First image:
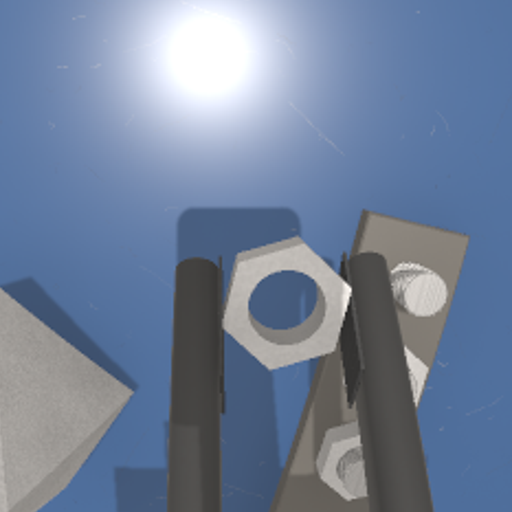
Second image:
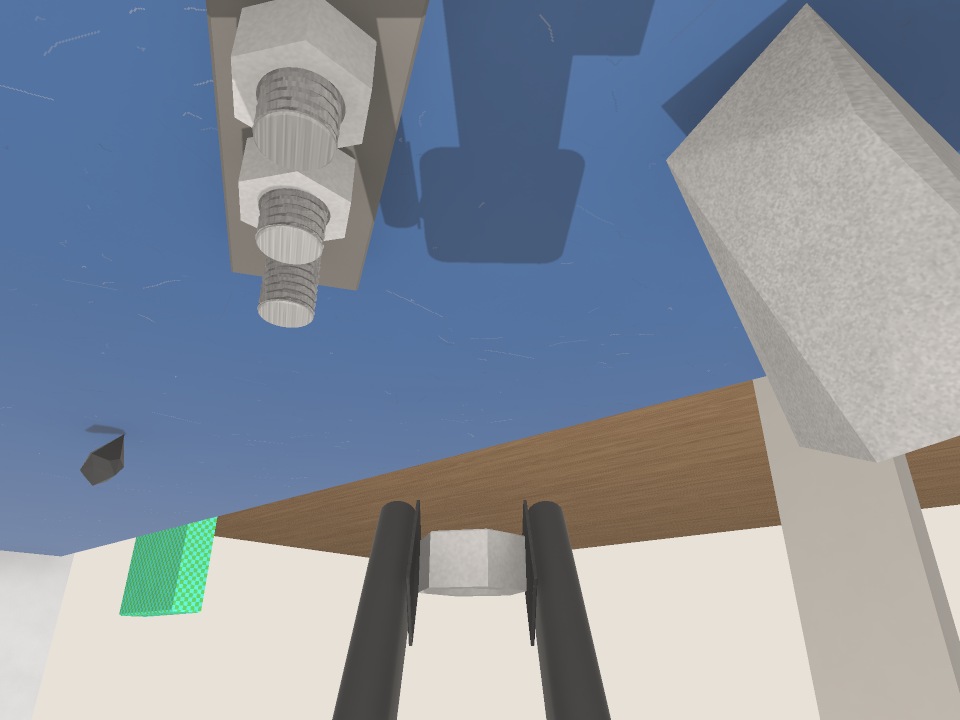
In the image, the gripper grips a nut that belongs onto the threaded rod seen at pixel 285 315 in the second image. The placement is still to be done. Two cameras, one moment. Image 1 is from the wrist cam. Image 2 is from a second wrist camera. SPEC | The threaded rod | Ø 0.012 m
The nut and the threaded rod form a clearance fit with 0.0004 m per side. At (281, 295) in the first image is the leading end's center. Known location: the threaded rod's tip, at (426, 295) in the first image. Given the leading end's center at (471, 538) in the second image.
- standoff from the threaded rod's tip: 44.3 mm
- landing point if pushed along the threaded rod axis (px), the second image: (472, 340)
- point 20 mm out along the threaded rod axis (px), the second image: (272, 403)
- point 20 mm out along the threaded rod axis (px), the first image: (451, 312)
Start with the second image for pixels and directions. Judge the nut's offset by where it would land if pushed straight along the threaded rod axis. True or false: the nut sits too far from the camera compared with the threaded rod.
True
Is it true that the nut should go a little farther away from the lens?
No
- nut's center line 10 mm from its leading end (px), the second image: (471, 590)
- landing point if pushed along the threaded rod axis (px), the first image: (266, 257)
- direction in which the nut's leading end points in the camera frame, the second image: [0.00, -0.91, 0.42]
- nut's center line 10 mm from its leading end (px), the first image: (287, 307)
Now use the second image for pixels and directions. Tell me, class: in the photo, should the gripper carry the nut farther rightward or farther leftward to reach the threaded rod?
It should carry it farther leftward.
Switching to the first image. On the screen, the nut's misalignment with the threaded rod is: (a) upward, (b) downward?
(a) upward
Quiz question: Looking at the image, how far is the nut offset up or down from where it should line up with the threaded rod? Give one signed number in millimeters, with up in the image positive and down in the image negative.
+10.9 mm
